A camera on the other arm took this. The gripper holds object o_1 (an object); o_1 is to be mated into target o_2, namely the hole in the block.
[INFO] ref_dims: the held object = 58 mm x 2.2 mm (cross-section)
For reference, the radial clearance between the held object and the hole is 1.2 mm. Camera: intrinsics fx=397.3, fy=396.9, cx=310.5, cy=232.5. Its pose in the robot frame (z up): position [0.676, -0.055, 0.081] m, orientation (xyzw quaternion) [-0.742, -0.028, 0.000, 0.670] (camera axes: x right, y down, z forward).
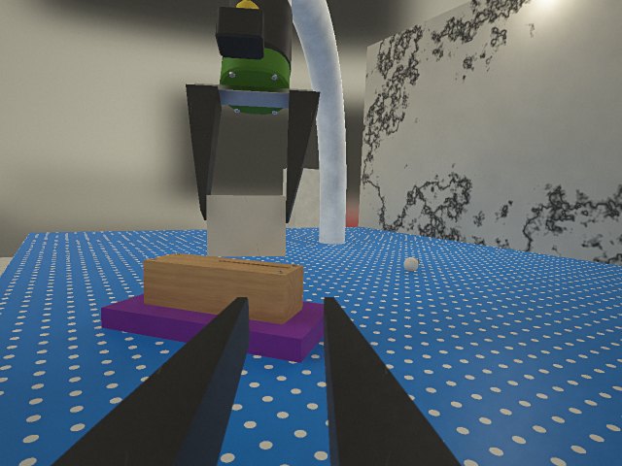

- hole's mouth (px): x=253, y=264
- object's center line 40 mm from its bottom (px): x=246, y=202
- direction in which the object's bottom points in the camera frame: [0.00, 1.00, 0.02]
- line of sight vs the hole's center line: 79°
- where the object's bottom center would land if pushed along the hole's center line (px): x=246, y=266
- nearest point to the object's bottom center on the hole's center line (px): x=253, y=254
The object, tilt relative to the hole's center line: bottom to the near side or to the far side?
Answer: near side
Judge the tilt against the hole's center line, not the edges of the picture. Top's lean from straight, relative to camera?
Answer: 5° away from the camera.
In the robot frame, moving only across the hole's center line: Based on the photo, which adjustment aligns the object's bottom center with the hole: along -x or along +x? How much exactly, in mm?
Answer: +x, 3.4 mm
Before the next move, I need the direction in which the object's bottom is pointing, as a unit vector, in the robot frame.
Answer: [0.04, -0.08, -1.00]
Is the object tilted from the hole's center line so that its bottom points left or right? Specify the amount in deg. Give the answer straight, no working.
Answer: right, 1°
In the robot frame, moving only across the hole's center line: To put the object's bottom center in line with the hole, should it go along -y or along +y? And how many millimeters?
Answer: Hard to tell from this view: somewhere between 1.0 mm +y and 14.0 mm +y. I'd look again from closer, or from another side.
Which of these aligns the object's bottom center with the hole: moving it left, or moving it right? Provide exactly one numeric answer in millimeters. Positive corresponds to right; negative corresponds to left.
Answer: +5.4
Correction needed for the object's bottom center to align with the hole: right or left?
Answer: right
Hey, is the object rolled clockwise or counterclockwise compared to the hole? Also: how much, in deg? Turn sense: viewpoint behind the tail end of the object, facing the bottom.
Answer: counterclockwise, 22°
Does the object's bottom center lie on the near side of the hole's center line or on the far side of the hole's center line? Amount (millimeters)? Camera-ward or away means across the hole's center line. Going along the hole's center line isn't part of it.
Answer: Unclear from this view: probably between 13.0 mm to the near side and 5.0 mm to the far side. I'd look again from closer, or from another side.
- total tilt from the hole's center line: 5°
